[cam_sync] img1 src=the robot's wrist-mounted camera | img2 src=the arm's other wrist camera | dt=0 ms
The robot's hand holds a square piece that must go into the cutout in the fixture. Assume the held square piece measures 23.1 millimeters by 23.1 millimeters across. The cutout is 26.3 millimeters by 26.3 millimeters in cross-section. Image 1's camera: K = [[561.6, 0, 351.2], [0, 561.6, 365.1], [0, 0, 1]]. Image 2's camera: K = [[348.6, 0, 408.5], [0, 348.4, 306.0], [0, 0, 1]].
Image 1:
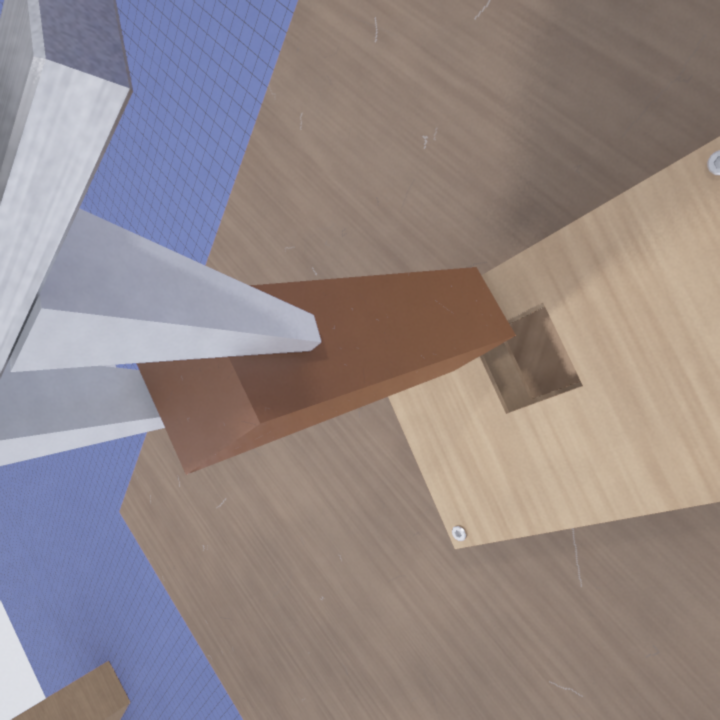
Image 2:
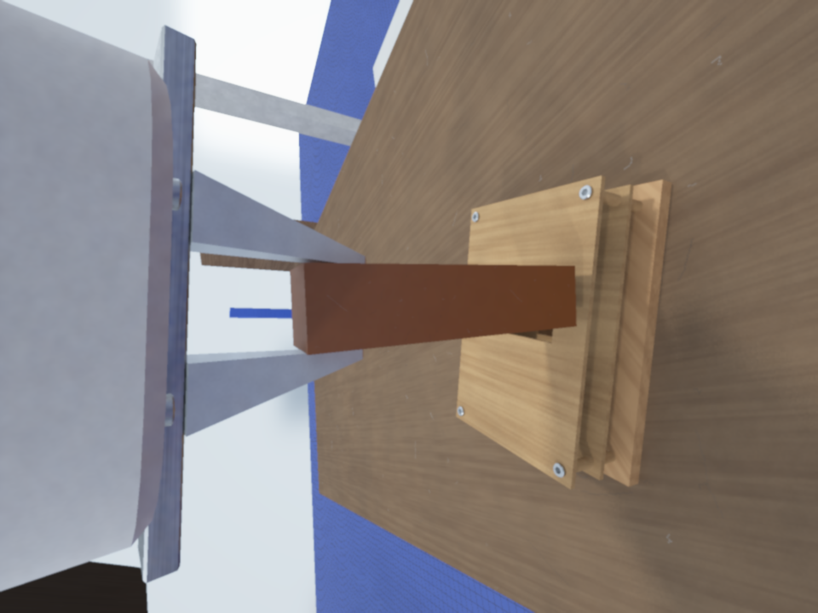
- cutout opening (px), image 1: (523, 360)
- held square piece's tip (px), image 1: (465, 320)
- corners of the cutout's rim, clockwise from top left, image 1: (470, 338), (543, 302), (583, 386), (506, 414)
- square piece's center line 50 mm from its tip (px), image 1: (368, 344)
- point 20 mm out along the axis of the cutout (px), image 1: (492, 374)
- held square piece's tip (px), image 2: (550, 296)
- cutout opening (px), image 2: (531, 310)
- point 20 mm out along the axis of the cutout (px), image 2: (498, 309)
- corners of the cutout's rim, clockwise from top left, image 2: (513, 281), (557, 283), (551, 343), (508, 334)
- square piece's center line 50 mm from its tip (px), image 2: (448, 301)
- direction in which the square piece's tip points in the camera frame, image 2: [0.89, -0.05, 0.45]
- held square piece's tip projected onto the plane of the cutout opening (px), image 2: (565, 297)
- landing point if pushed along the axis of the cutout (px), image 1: (479, 316)
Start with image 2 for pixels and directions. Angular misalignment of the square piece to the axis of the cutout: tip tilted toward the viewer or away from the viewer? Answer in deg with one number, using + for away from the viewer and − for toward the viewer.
0
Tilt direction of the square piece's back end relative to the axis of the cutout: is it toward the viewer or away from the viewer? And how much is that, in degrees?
0 deg
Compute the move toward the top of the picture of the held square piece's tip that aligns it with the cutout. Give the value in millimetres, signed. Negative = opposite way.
-6.4
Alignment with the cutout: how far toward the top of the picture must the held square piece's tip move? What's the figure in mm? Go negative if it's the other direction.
-6.4
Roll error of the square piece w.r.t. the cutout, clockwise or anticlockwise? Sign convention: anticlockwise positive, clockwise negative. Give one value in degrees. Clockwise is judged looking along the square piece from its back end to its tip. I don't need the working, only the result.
5
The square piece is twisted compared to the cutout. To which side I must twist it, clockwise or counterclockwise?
Clockwise
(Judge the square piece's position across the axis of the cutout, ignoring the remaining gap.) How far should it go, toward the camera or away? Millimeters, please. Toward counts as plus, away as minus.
-18.4 mm
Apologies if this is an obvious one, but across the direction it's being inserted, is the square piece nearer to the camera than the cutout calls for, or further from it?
nearer
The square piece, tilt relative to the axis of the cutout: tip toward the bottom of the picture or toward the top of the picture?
up
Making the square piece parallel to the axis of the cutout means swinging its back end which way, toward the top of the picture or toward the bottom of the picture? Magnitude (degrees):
up, 4 deg
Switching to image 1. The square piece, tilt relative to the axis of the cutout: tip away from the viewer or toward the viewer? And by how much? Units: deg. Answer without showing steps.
away, 4 deg
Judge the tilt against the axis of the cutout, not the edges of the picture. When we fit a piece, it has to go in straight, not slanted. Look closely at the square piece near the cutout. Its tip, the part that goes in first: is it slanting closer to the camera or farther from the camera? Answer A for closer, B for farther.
B
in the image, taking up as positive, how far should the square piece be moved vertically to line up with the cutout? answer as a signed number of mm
-17.3 mm
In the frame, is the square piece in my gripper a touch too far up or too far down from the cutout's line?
up
